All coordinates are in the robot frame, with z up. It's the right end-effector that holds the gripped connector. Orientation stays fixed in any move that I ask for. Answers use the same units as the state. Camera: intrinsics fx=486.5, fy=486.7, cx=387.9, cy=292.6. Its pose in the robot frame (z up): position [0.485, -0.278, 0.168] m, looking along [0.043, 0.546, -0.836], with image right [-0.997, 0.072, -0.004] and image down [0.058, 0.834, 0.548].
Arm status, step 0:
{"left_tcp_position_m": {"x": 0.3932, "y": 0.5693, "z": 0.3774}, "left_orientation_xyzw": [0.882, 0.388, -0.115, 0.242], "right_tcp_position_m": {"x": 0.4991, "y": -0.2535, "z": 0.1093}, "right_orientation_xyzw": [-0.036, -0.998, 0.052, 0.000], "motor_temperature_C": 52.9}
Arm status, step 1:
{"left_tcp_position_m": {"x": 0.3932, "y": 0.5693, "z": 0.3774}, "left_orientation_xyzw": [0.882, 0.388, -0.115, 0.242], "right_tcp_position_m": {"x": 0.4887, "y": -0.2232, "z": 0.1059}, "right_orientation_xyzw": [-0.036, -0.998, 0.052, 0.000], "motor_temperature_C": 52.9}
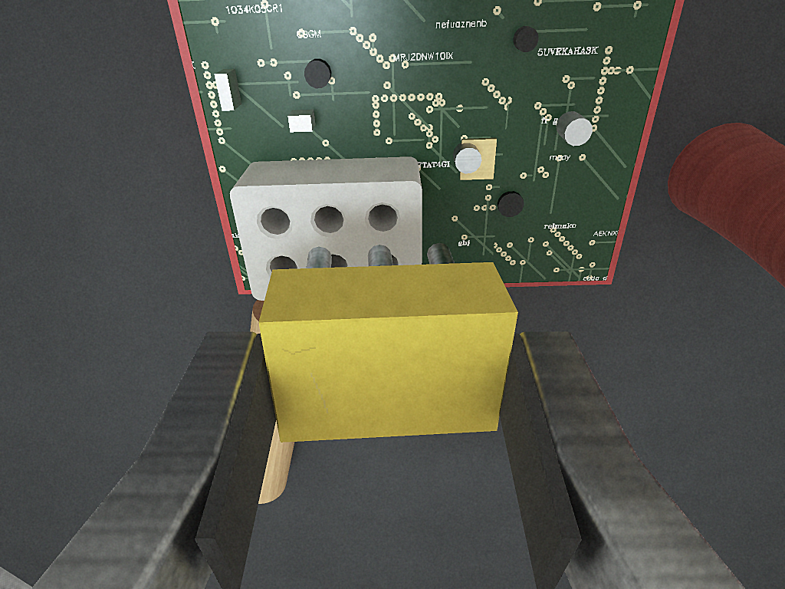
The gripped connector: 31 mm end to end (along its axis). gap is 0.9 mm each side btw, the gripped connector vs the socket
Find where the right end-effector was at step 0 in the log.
{"x": 0.4991, "y": -0.2535, "z": 0.1093}

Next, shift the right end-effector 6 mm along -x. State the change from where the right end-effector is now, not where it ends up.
{"x": -0.0060, "y": 0.0000, "z": 0.0000}
